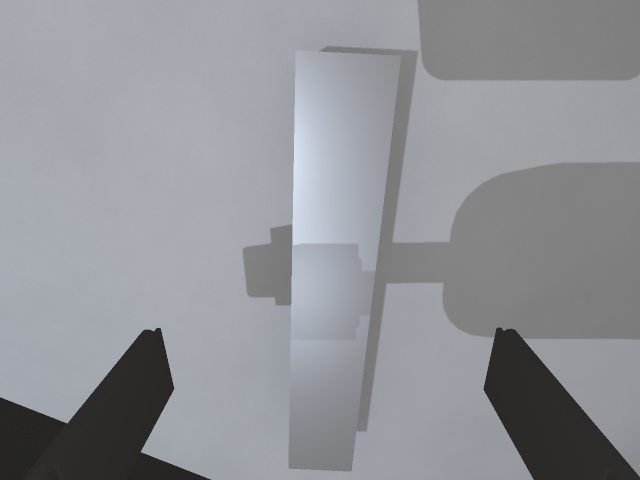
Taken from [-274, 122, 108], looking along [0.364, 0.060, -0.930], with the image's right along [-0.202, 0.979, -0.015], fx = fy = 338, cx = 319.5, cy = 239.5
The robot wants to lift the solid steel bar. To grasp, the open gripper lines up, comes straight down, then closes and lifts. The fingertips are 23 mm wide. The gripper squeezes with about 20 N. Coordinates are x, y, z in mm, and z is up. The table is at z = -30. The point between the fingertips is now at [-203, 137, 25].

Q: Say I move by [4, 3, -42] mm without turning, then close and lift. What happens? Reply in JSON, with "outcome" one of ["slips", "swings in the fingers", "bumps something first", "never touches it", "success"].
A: {"outcome": "success"}

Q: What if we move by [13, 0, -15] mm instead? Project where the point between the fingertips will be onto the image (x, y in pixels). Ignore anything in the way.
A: [319, 357]

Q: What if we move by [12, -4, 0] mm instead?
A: [308, 385]

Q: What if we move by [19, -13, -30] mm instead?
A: [285, 339]

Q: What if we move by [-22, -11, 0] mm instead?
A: [305, 290]
